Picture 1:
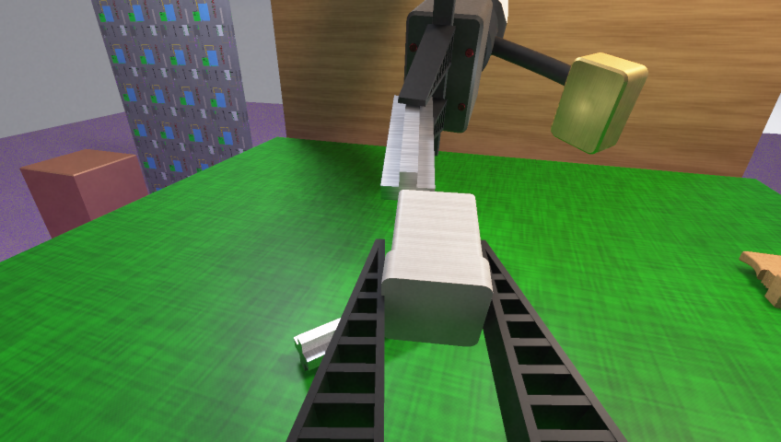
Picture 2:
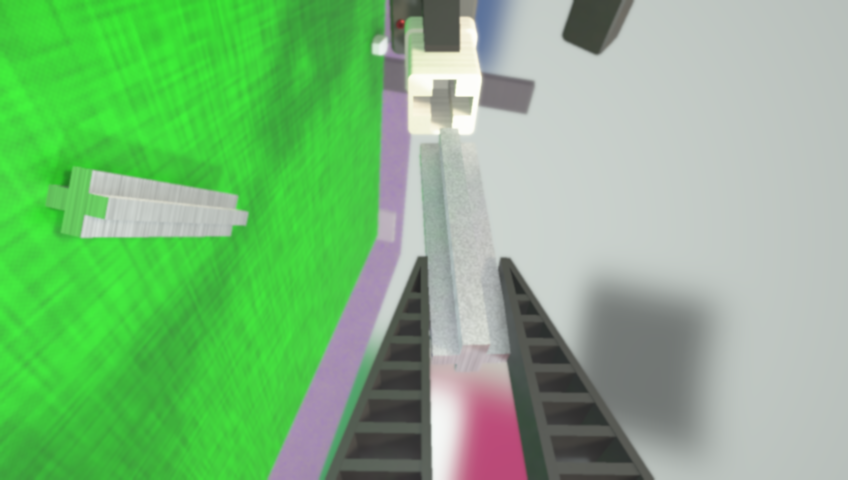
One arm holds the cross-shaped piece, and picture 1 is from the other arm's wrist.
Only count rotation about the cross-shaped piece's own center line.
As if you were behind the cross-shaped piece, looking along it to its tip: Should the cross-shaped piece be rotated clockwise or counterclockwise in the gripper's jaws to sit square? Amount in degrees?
0.1° counterclockwise
